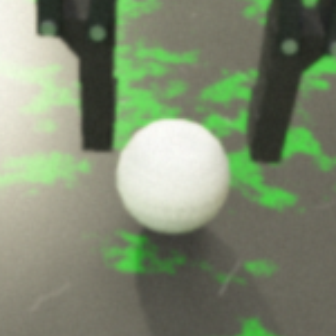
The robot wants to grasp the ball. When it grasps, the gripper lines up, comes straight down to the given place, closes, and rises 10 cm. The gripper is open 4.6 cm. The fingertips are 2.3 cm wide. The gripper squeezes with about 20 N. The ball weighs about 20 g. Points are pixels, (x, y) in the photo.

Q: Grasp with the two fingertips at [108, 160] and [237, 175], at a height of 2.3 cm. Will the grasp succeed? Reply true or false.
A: true
